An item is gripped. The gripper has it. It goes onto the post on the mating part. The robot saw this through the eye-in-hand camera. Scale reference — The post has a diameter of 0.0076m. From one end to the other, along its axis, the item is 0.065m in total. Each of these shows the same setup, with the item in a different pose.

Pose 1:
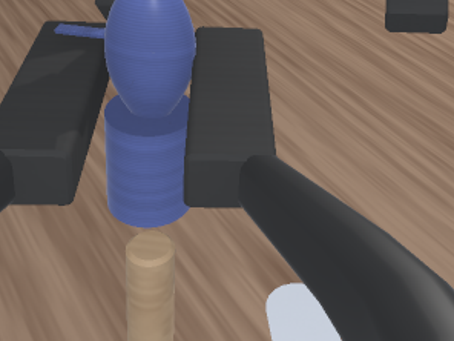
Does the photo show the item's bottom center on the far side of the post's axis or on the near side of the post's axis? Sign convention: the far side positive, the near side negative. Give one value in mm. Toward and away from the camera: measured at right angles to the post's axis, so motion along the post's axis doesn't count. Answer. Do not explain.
0.0
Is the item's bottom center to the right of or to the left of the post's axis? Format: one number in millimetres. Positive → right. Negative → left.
0.0
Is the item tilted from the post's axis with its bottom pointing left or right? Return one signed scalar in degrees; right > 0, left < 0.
0
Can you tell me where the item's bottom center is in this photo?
[150, 199]
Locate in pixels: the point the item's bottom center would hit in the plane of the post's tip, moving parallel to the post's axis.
[150, 245]

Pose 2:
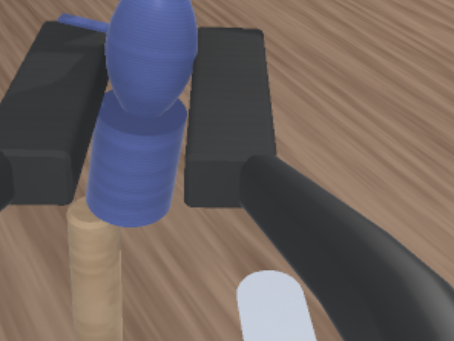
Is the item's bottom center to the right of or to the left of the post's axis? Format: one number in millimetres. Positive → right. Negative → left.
5.2
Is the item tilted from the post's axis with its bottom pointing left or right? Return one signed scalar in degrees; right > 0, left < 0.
-7
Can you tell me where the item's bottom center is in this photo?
[129, 199]
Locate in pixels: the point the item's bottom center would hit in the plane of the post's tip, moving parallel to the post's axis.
[129, 207]

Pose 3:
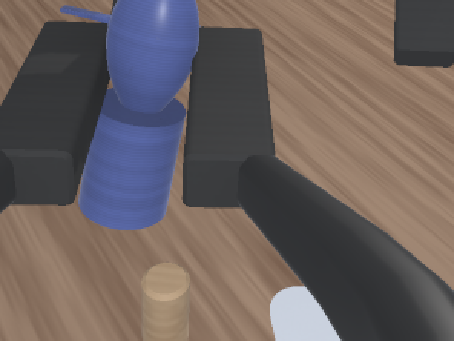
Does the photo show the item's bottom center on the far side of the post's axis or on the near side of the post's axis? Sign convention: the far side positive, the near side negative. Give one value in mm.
-1.4
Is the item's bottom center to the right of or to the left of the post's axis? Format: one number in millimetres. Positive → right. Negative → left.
-6.3
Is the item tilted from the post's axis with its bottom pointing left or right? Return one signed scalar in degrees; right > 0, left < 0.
-10
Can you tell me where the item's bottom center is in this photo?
[122, 205]
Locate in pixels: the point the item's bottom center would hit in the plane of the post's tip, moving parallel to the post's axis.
[125, 288]

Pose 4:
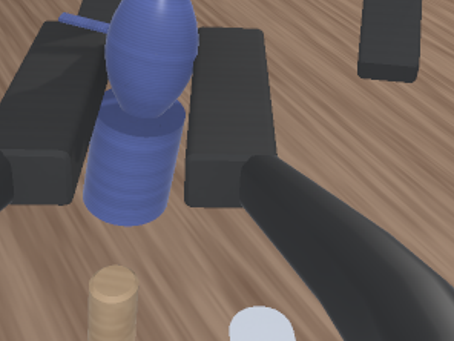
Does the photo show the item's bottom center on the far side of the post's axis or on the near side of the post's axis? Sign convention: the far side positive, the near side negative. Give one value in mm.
1.3
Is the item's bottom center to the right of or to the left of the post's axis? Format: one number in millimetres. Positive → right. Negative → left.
1.1
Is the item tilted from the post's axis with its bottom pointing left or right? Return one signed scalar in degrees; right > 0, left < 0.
-5
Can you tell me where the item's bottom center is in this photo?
[125, 197]
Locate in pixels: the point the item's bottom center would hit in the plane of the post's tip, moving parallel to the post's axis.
[121, 273]

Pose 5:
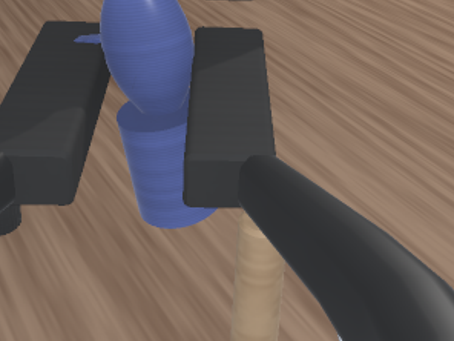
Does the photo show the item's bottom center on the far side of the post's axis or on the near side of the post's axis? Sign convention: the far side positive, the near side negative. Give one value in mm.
-0.4
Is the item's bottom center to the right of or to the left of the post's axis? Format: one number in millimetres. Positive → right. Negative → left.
-12.2
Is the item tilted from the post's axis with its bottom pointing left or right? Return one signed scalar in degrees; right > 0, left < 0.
12
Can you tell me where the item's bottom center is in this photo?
[182, 201]
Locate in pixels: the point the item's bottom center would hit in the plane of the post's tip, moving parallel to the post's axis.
[181, 216]

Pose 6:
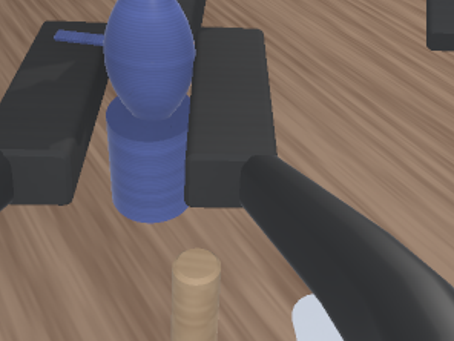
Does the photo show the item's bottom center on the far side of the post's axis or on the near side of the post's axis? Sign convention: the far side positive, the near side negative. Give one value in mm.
3.6
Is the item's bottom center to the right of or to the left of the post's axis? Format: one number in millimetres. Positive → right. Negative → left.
-6.8
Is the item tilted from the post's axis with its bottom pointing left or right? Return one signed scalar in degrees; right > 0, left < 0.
1
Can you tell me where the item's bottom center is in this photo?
[154, 192]
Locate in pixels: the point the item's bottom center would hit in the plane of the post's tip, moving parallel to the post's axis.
[154, 247]

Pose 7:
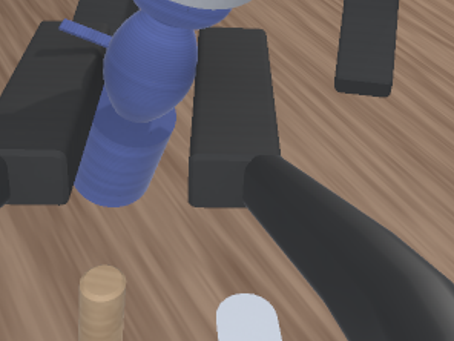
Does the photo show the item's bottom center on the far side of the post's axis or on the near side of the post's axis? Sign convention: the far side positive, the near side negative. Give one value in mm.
2.8
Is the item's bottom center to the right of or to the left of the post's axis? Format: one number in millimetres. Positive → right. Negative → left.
0.4
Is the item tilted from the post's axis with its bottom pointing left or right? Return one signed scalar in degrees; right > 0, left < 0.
-10
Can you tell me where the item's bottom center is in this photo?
[110, 172]
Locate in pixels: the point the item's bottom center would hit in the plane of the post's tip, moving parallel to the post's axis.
[106, 266]

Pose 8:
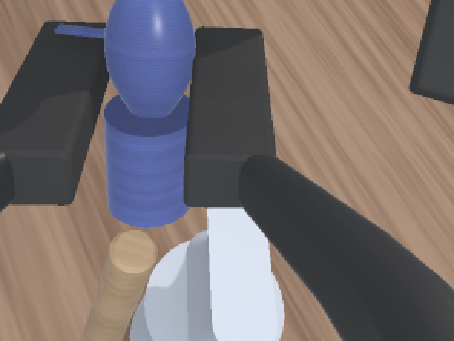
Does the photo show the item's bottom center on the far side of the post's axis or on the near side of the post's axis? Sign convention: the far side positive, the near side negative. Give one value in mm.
1.6
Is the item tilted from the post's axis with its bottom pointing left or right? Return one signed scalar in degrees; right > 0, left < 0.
16
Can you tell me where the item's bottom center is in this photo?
[150, 199]
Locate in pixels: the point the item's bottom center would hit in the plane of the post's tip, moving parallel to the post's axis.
[136, 238]
